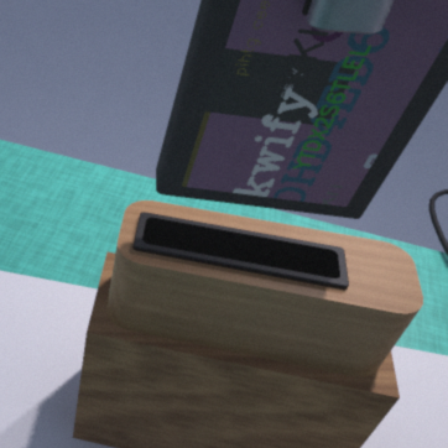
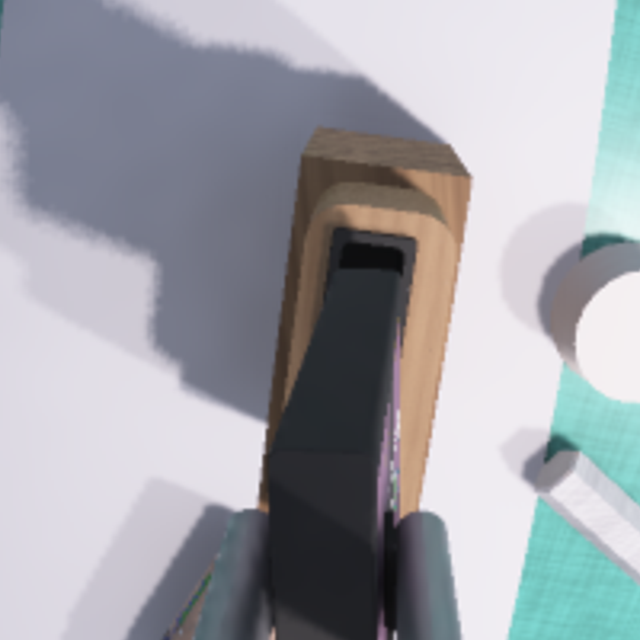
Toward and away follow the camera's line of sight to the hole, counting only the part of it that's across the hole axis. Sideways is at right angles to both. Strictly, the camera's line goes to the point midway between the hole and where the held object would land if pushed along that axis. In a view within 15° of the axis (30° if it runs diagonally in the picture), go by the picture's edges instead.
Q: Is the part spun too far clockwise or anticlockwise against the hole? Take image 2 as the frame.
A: anticlockwise

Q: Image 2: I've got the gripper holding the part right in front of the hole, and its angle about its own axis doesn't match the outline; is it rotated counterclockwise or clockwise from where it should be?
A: It's rotated 8° counterclockwise from where it should be.

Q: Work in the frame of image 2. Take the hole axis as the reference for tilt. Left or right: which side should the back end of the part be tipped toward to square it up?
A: Right

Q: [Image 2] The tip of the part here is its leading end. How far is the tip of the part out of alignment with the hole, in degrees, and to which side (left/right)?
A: 4 degrees, right

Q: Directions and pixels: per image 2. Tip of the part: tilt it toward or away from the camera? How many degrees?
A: Away, 3°

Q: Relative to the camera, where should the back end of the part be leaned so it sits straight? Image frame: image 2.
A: Toward the camera

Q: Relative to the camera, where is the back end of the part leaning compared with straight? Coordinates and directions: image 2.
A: Away from the camera

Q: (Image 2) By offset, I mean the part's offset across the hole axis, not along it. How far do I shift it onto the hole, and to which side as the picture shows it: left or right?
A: 3.2 mm to the left

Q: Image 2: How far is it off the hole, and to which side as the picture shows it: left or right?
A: 3.2 mm to the right
